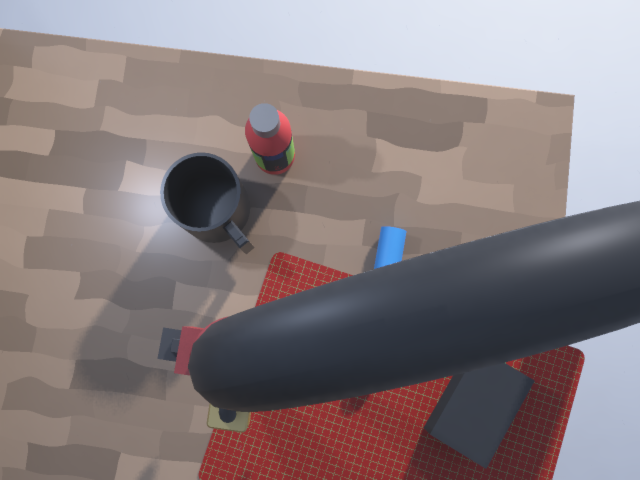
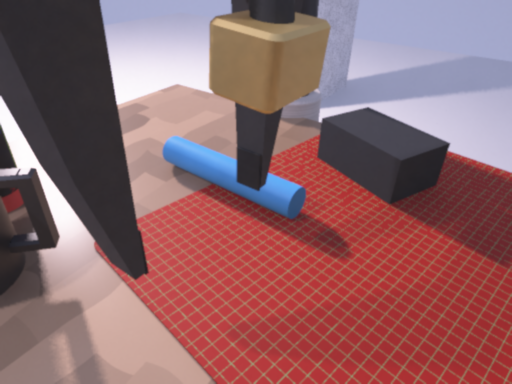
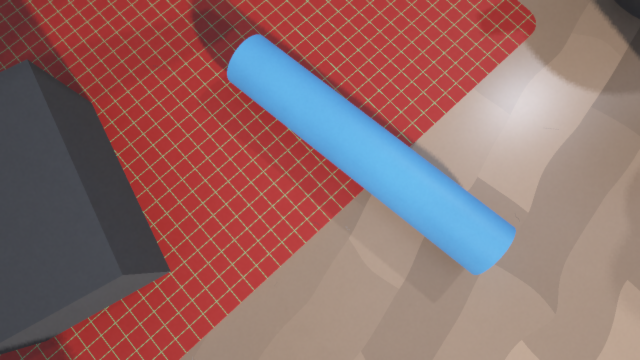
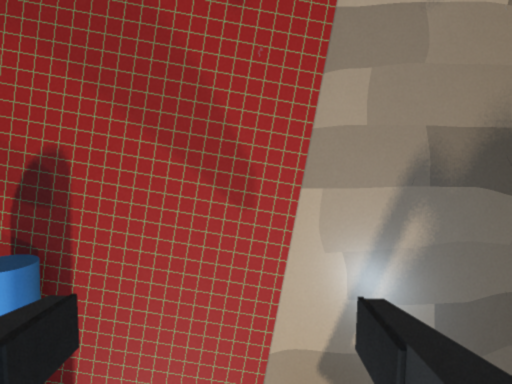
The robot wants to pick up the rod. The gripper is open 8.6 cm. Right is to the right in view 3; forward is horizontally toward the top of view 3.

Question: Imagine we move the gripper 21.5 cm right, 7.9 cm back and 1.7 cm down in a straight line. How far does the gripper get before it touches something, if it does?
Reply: About 10.4 cm
